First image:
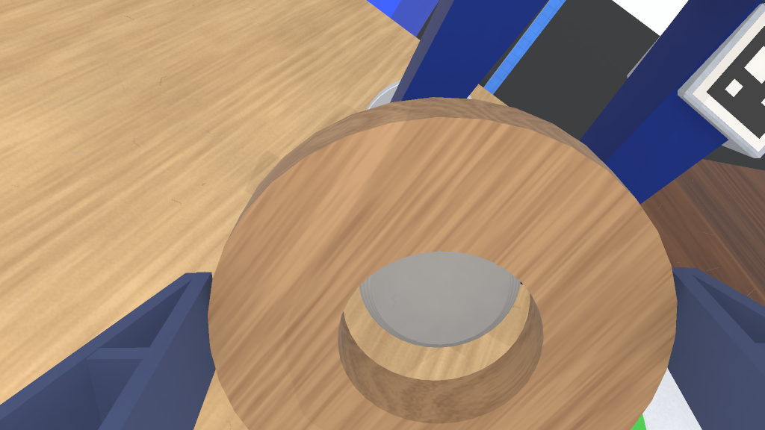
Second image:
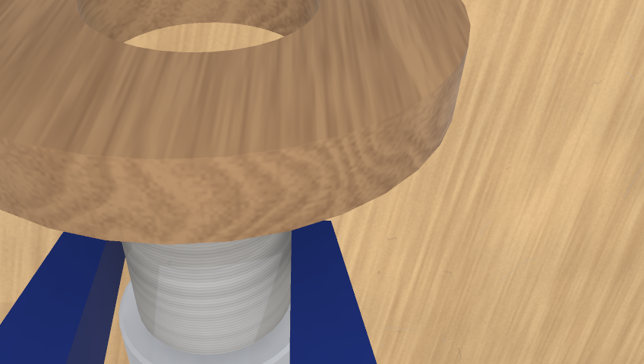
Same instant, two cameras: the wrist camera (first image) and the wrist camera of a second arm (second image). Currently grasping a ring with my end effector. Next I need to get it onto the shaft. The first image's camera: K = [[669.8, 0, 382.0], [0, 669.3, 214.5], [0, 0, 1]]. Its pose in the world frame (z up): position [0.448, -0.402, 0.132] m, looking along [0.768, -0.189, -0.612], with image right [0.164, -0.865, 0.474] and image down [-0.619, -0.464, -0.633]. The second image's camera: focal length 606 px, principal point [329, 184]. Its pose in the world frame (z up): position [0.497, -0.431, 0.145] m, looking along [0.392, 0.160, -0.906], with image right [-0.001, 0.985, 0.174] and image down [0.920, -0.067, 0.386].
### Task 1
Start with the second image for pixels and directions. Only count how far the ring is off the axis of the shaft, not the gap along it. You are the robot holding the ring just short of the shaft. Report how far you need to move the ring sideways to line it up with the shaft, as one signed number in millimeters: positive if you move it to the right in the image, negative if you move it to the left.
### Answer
-1.8 mm

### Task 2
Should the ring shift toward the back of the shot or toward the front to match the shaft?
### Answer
Toward the back

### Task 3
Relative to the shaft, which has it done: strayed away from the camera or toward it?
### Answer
toward
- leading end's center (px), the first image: [436, 304]
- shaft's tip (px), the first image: [440, 286]
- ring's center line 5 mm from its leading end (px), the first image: [438, 324]
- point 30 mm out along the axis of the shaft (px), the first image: [457, 423]
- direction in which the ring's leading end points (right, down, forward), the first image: [0.02, -0.40, 0.91]
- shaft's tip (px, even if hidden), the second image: [198, 121]
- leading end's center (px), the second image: [208, 70]
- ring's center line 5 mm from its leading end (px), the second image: [205, 31]
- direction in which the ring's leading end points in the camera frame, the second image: [-0.05, 0.76, 0.64]
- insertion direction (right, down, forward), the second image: [-0.05, 0.76, 0.64]
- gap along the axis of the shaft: 7.8 mm
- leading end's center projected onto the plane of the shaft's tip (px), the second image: [212, 124]
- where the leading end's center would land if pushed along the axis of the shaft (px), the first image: [433, 277]
